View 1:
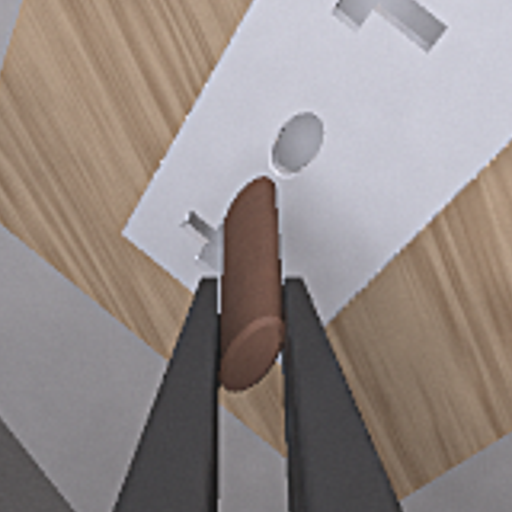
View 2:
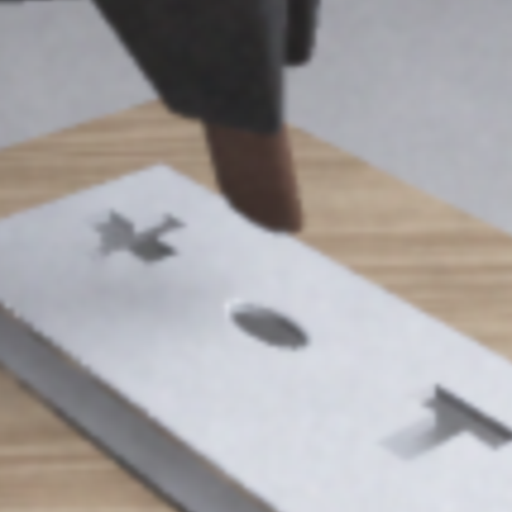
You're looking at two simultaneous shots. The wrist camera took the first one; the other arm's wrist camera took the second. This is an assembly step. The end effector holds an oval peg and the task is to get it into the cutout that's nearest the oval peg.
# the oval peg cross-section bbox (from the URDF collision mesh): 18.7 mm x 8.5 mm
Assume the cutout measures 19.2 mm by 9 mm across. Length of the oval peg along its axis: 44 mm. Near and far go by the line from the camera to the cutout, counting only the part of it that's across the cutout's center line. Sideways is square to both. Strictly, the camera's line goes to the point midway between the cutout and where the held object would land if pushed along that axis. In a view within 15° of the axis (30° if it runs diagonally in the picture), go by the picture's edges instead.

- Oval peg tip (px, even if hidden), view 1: (249, 210)
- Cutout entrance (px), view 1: (295, 146)
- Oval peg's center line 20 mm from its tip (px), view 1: (250, 271)
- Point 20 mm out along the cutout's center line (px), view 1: (251, 193)
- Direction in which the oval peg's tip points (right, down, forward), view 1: [0.01, -0.62, 0.78]
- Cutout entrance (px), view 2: (267, 323)
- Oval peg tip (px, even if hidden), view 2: (261, 205)
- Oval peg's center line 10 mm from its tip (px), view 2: (253, 171)
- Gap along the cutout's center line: 24 mm
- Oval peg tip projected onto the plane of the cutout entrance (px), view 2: (259, 327)
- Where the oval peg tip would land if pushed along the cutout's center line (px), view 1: (302, 151)

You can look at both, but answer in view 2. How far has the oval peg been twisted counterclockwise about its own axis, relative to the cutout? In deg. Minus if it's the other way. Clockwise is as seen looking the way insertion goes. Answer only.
5

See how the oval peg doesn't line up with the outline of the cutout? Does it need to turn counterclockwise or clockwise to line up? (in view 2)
clockwise

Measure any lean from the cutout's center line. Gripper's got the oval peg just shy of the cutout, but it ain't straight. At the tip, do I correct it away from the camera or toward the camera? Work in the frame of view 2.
Toward

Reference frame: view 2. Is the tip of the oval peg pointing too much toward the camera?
No

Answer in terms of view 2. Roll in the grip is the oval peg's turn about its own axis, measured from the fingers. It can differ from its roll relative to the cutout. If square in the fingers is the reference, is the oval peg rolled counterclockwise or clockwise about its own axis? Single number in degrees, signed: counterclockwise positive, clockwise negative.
-24

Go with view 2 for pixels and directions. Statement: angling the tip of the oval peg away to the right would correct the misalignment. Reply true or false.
false

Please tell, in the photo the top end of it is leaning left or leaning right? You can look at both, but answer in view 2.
left

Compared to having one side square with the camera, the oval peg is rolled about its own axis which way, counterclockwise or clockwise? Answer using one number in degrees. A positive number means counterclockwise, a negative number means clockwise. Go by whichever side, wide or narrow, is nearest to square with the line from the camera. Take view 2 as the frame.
36
